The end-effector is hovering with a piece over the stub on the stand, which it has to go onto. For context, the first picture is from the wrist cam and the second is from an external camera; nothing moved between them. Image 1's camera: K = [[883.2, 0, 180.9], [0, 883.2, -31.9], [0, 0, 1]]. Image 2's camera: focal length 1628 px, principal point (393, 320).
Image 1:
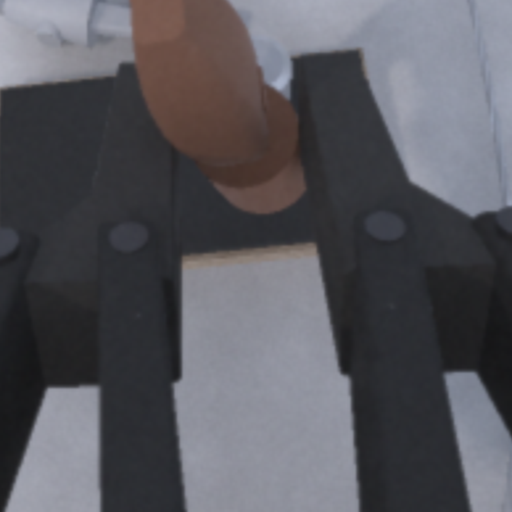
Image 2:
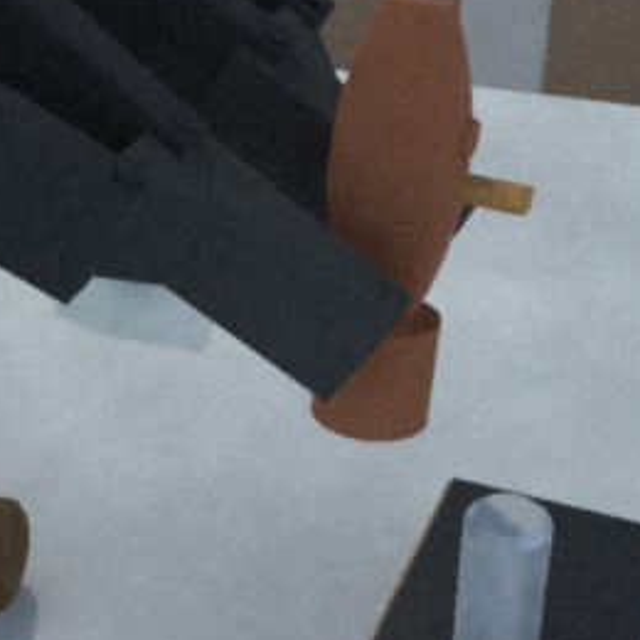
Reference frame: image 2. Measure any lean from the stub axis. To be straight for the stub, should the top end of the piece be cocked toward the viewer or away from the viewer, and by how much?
Toward the viewer, 10°

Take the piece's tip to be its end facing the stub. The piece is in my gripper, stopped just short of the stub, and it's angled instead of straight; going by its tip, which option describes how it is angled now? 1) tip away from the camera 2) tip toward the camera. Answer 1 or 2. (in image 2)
2

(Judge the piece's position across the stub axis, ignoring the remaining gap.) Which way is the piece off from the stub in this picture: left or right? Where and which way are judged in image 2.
left

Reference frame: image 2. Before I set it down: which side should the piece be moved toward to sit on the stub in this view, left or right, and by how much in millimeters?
Right, 22 millimeters

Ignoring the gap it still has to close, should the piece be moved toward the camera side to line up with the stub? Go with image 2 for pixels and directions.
Yes

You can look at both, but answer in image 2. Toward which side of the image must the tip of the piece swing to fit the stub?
Right
